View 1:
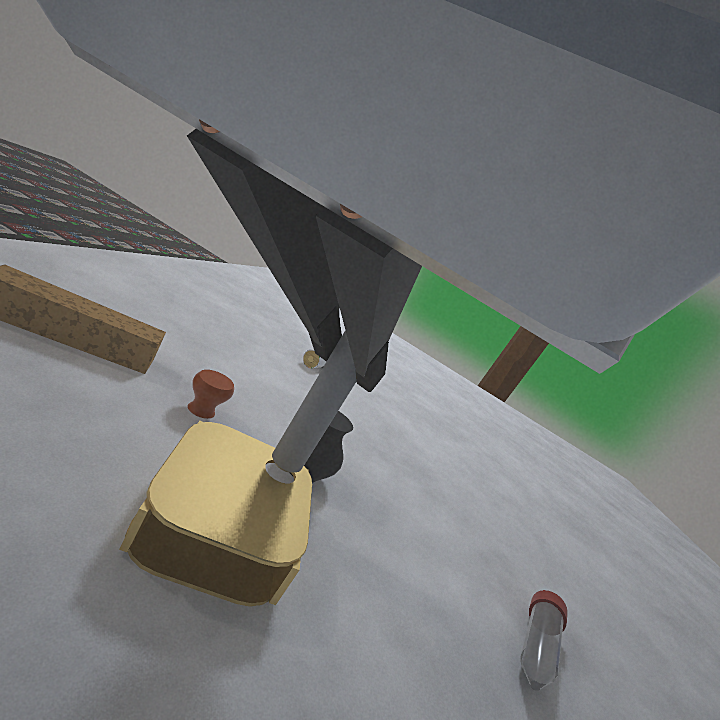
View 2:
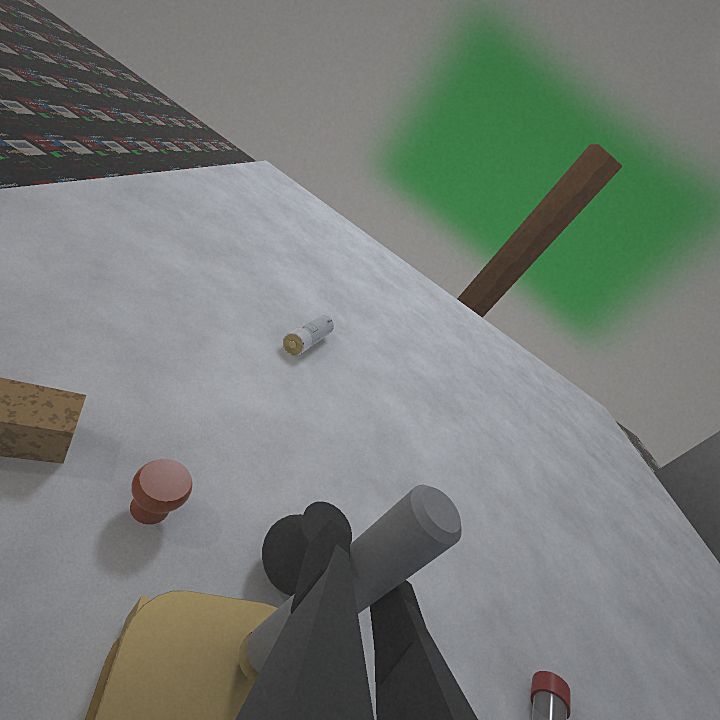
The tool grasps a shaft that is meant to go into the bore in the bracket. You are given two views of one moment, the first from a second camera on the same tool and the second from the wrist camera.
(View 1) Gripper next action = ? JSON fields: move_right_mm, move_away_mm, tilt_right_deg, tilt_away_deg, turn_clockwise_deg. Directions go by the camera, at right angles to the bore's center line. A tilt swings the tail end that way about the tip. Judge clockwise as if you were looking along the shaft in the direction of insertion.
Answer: {"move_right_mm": 0.0, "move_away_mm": 0.0, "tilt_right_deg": 0, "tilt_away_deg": 0, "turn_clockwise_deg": 0}
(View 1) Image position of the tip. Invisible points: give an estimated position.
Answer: (285, 463)
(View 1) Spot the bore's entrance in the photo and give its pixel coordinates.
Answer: (280, 471)
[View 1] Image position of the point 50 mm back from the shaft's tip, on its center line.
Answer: (335, 382)
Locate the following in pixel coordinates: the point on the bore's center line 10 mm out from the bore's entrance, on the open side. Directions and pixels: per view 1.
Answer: (289, 456)
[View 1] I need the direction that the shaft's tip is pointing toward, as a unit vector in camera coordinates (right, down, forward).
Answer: [-0.51, 0.82, 0.26]
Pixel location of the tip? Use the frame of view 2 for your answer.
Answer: (265, 650)
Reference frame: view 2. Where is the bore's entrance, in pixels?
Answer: (259, 654)
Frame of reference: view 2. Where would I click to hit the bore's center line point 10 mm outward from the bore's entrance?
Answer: (271, 645)
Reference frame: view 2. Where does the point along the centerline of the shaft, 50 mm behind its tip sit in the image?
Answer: (336, 593)
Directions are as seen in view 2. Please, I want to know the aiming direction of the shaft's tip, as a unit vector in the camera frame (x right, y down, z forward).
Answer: [-0.56, 0.69, 0.47]
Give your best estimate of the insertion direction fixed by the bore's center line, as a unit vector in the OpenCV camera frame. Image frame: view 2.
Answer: [-0.55, 0.69, 0.47]
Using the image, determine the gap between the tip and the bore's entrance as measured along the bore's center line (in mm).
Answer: 5.1 mm
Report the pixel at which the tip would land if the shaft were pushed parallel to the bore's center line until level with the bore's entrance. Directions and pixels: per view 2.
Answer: (260, 654)
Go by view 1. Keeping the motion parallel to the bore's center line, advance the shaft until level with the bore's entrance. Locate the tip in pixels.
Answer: (280, 471)
